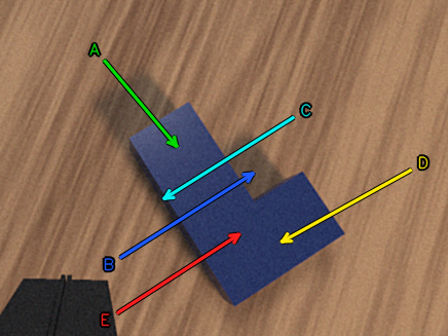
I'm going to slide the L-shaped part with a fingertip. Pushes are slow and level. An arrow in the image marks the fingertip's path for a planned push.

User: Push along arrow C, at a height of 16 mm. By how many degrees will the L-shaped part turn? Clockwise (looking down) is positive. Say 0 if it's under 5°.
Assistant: -48
